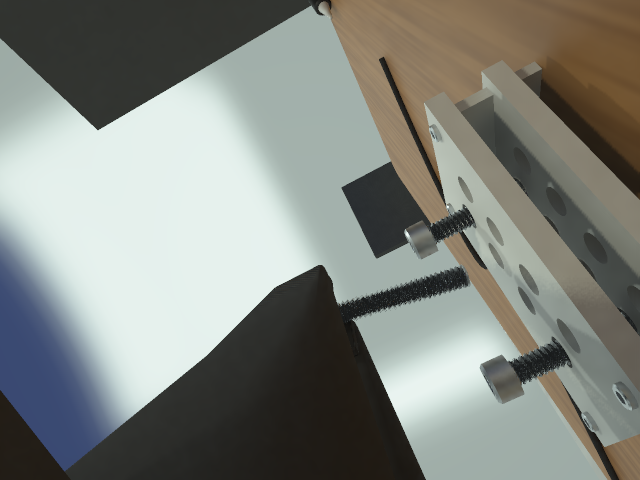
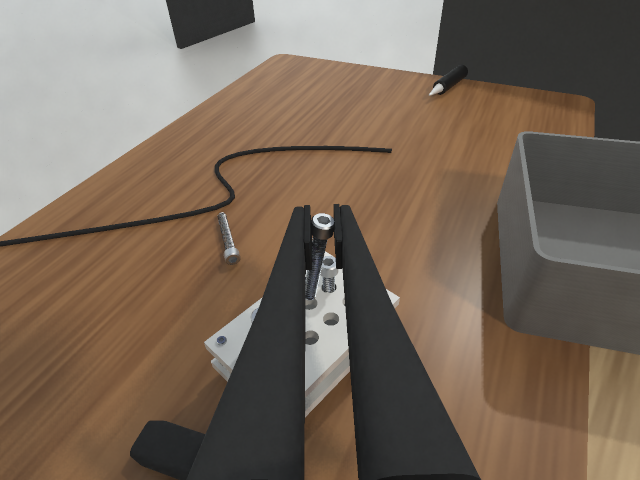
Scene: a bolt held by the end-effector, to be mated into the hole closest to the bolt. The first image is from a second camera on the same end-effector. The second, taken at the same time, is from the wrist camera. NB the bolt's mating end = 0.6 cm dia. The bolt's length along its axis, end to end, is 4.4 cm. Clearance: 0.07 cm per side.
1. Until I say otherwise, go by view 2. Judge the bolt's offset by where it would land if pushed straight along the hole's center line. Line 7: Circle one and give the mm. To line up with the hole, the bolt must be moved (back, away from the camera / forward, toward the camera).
Back, away from the camera, 3 mm

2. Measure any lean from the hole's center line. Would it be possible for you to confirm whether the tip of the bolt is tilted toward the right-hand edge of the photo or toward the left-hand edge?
It is tilted toward the left-hand edge.

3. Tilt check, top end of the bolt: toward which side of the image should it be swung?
Left
